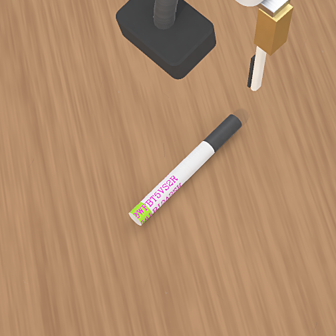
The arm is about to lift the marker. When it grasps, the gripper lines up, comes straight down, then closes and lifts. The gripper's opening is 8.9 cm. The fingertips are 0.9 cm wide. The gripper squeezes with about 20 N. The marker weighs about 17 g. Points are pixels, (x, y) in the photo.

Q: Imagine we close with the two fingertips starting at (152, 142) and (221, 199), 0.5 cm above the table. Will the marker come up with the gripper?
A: Yes.
